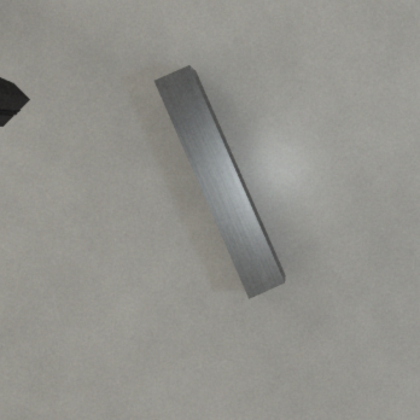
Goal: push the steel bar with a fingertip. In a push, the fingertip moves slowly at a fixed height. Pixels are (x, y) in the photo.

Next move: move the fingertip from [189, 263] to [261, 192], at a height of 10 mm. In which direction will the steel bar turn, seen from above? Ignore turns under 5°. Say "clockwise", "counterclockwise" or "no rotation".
counterclockwise
